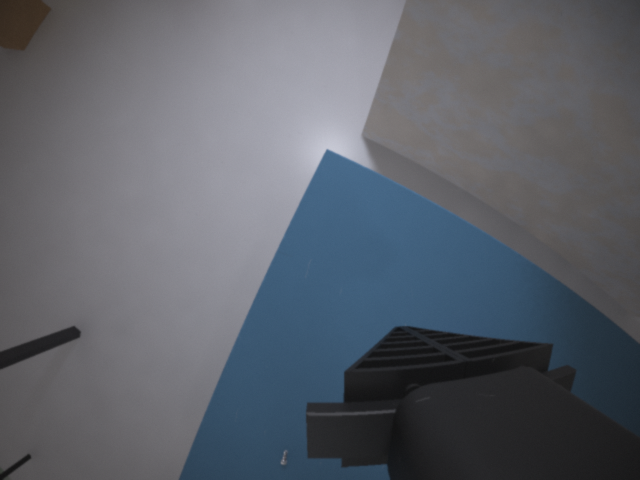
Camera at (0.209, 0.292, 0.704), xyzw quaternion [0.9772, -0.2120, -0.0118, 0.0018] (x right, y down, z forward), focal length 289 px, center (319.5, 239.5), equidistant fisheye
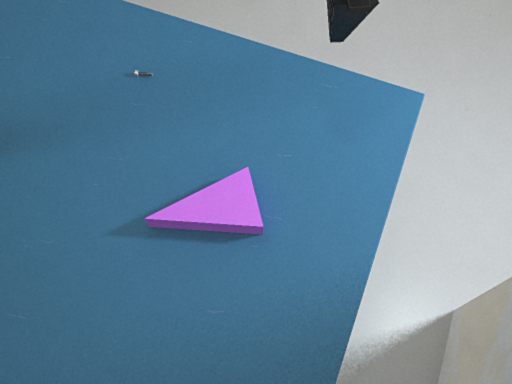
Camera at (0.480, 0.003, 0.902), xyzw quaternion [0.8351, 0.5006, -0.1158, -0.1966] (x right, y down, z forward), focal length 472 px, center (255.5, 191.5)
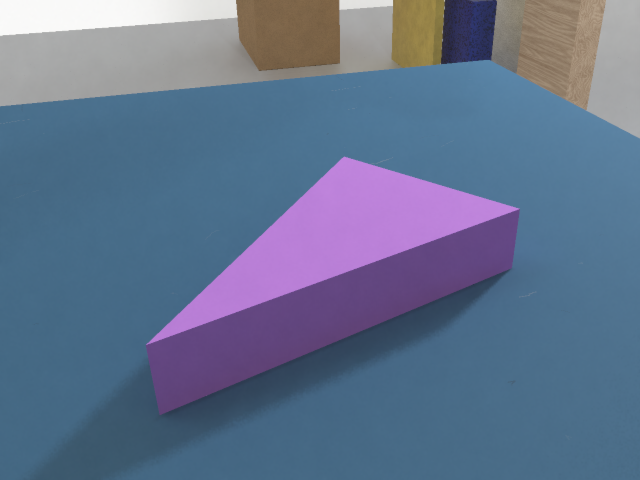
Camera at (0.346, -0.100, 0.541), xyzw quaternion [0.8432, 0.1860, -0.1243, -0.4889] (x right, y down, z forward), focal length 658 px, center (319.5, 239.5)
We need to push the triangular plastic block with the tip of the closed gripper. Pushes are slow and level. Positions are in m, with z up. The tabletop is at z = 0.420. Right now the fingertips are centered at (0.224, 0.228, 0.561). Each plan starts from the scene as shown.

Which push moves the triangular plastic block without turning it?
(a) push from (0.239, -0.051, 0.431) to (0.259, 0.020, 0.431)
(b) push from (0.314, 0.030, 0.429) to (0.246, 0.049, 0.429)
(a)
